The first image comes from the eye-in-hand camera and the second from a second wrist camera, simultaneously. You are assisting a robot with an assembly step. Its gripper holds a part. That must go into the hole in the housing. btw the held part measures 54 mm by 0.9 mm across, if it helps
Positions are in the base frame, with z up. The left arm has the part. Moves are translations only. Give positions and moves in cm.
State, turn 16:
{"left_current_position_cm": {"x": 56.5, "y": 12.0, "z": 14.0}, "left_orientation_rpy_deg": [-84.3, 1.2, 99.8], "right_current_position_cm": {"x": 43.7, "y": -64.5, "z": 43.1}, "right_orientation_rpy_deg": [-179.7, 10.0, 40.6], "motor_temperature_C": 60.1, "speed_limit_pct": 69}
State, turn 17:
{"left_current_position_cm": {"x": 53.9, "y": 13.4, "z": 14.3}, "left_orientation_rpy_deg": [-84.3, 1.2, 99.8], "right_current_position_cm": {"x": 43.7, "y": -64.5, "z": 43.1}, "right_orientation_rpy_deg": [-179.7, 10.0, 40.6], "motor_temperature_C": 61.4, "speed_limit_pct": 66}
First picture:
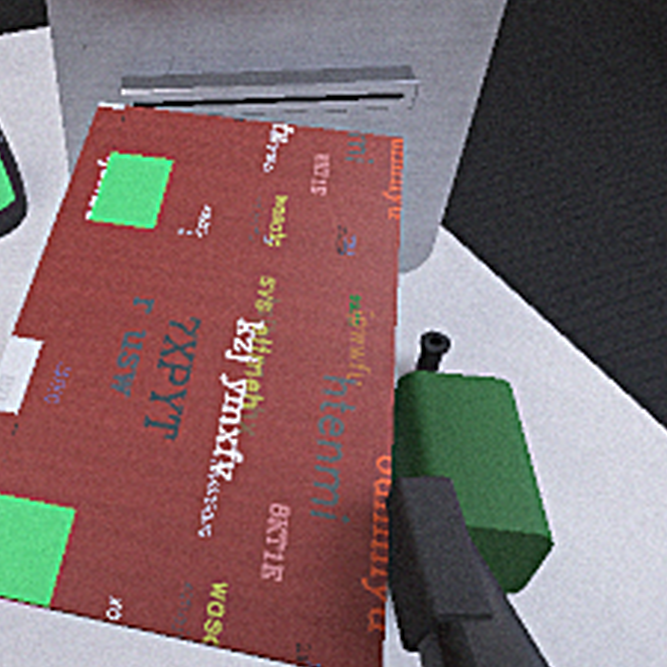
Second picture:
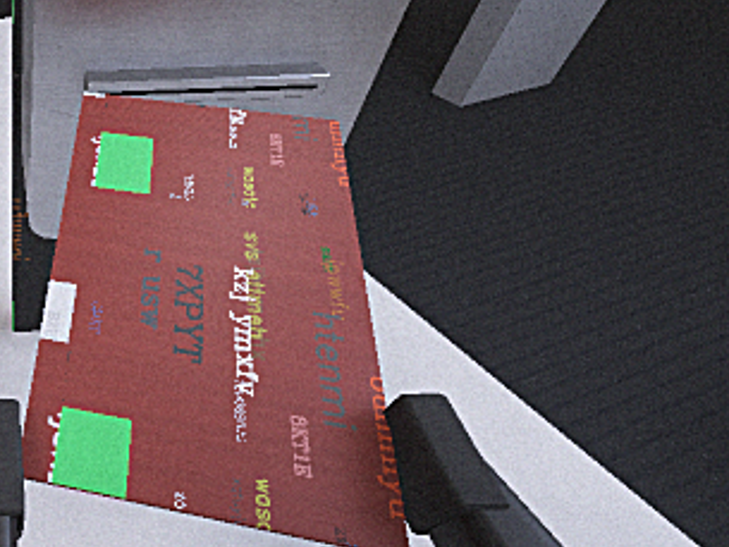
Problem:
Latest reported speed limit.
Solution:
66%
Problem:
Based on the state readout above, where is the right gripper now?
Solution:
{"x": 43.7, "y": -64.5, "z": 43.1}
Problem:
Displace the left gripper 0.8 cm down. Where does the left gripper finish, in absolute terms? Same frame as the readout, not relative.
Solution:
{"x": 53.9, "y": 13.4, "z": 13.5}
